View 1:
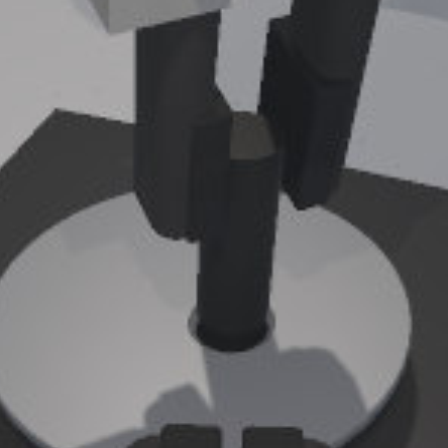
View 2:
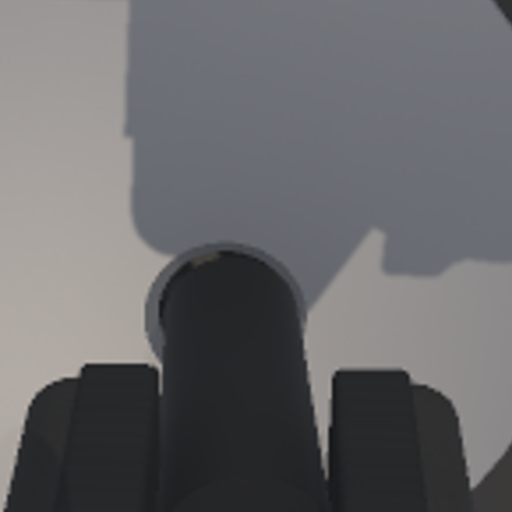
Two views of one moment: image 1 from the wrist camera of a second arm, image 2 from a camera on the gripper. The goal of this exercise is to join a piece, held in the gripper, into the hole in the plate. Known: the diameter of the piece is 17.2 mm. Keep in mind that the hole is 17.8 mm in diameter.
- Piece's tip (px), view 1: (232, 309)
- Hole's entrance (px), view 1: (231, 322)
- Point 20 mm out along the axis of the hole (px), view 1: (229, 258)
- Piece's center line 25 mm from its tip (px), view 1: (237, 230)
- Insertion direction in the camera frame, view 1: [-0.03, 0.72, 0.69]
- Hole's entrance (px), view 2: (225, 318)
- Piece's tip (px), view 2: (231, 318)
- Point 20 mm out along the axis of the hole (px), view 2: (221, 383)
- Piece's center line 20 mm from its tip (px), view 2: (236, 393)
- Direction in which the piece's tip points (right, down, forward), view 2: [-0.12, -0.38, 0.92]
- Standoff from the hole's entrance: 0.003 m
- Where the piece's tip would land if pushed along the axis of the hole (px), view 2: (232, 309)
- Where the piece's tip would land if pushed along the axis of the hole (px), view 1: (232, 317)

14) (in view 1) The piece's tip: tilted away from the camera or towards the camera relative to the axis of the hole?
Away

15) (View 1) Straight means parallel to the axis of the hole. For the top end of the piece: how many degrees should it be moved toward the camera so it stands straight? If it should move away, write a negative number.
-2°

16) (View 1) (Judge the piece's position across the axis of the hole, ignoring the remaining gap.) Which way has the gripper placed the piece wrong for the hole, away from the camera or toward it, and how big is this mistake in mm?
Away from the camera, 1 mm.

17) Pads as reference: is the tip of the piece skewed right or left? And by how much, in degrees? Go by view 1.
Left, 3°

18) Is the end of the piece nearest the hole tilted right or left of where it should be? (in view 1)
left
